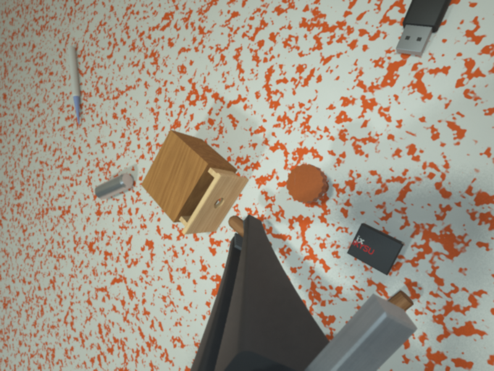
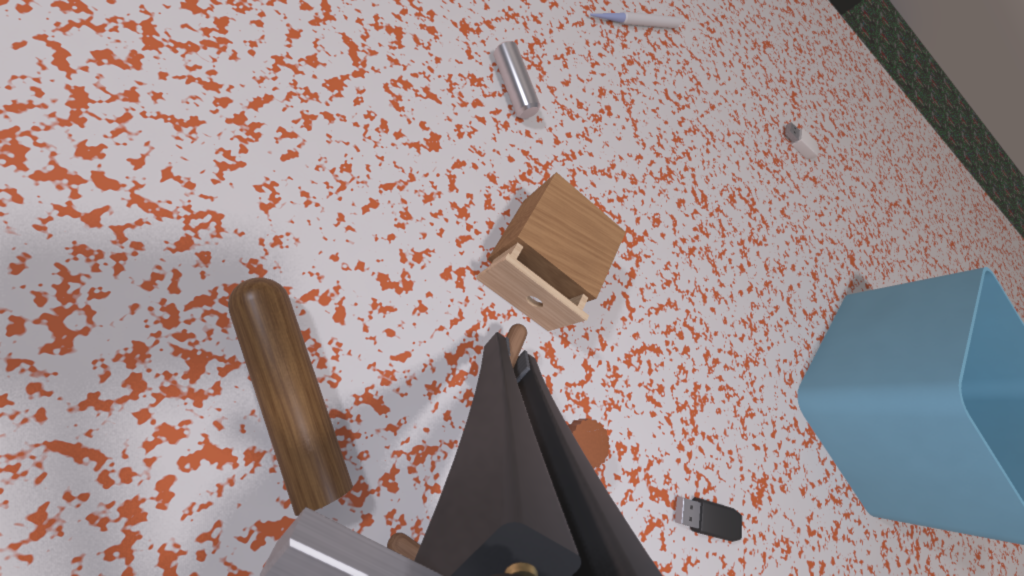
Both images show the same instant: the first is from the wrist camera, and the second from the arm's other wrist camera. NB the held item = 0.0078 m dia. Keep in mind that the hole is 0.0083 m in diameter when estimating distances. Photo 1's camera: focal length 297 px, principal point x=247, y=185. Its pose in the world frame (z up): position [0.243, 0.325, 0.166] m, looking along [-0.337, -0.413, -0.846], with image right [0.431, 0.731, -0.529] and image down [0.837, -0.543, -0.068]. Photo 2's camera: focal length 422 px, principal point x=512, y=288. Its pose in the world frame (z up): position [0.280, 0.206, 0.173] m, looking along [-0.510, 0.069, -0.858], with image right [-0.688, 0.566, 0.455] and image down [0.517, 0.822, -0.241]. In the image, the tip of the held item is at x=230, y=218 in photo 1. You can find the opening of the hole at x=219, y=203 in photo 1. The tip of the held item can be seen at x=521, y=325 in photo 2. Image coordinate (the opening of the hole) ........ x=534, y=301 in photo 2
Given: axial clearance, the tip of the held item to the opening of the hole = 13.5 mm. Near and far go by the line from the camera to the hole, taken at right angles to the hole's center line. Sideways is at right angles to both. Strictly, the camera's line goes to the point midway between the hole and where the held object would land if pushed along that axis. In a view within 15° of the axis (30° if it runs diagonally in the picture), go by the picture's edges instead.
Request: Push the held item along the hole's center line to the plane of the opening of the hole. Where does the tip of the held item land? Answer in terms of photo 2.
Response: x=534, y=299

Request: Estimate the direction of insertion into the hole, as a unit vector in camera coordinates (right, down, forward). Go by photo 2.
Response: [0.44, -0.78, 0.45]

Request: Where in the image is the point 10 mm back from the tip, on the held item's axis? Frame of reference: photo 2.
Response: x=512, y=345

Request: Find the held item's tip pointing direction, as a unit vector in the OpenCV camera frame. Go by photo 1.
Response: [-0.71, -0.52, 0.48]

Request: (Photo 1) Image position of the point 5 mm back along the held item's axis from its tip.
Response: x=236, y=223

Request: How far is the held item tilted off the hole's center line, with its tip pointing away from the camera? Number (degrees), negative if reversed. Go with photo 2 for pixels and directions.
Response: -1.6

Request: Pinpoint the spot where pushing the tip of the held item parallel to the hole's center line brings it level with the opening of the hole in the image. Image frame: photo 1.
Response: x=216, y=204

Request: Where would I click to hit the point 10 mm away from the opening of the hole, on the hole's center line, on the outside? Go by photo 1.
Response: x=229, y=213

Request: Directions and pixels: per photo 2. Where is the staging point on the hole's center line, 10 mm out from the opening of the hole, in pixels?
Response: x=524, y=320

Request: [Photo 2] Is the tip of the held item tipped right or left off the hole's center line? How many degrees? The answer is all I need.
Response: Left, 4.0°

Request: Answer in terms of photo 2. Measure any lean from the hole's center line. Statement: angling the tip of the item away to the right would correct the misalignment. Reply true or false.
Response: true
